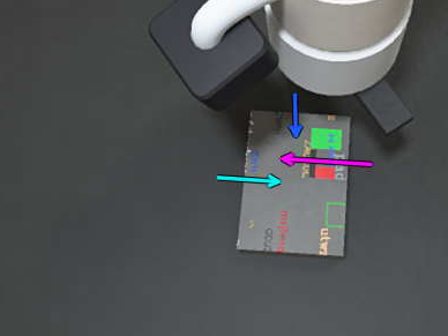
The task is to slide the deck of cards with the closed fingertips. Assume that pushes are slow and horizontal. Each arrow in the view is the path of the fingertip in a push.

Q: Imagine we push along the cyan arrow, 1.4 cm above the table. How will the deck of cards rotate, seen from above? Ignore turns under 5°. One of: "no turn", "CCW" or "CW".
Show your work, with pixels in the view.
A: The push goes from [218, 177] to [278, 181].
In the view, it goes mostly right.
The center of mass is at [295, 184].
The push's line passes through the center of mass.
Pushing right, through the center of mass, slides it with almost no turn.
Answer: no turn
